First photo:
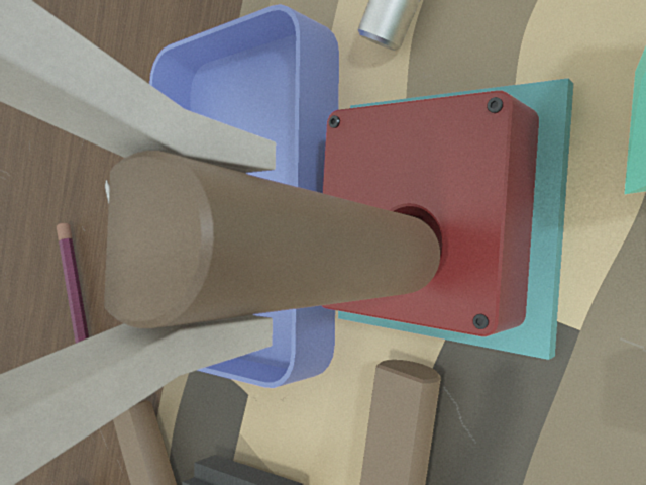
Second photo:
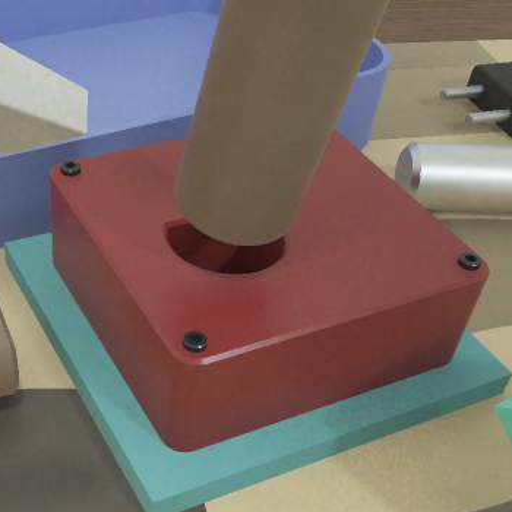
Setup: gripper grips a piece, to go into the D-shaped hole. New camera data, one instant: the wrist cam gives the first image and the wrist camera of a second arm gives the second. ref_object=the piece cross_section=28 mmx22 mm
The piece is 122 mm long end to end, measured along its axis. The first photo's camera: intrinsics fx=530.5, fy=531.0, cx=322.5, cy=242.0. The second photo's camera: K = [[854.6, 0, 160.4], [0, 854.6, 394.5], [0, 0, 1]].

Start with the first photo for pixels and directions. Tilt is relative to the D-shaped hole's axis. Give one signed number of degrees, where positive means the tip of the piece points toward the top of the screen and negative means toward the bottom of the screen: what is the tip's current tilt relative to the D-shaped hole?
-2
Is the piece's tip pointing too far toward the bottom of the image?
Yes
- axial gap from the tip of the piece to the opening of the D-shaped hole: 14 mm
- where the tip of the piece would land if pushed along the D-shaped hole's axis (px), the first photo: x=421, y=254
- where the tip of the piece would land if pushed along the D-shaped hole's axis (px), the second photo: x=226, y=253
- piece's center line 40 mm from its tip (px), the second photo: x=287, y=47
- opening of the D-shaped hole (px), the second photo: x=226, y=233
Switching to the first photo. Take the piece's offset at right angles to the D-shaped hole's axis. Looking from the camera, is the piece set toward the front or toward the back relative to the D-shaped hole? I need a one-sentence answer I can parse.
It is set toward the front.
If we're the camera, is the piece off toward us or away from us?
toward us
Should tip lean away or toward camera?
toward
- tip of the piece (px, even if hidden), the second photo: x=233, y=203
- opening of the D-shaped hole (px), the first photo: x=406, y=243
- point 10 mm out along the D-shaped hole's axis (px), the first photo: x=393, y=243
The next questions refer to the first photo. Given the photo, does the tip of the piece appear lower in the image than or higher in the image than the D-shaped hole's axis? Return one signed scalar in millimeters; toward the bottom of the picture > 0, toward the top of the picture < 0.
4
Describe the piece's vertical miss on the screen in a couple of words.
Too far down
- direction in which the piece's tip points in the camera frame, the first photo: [0.47, 0.04, 0.88]
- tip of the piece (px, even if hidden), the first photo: x=402, y=254
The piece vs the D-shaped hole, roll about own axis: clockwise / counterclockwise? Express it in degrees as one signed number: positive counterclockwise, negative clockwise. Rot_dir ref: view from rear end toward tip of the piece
3
